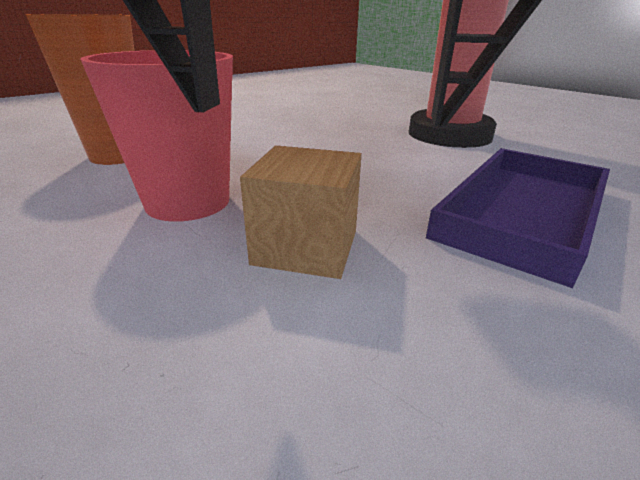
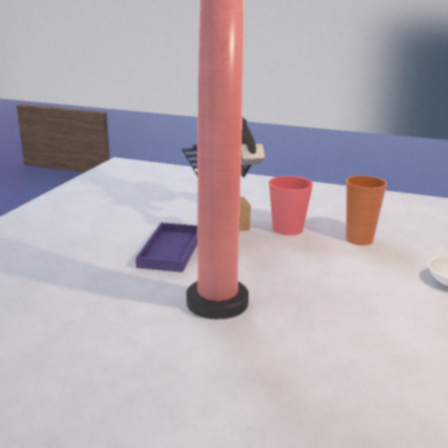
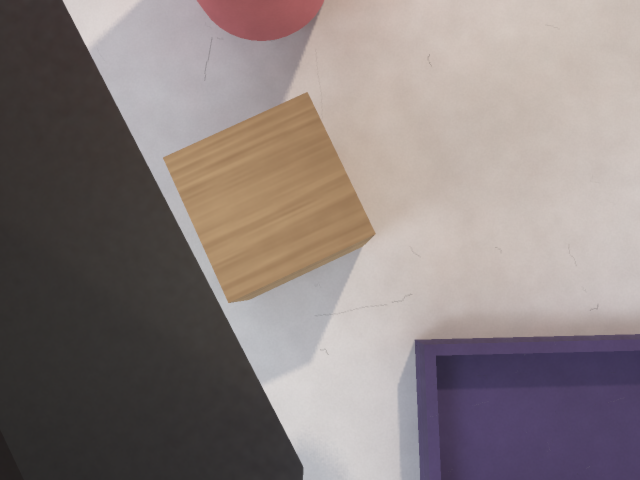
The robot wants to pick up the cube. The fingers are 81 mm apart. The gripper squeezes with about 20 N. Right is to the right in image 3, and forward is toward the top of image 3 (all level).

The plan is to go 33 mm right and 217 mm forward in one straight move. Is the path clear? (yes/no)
no
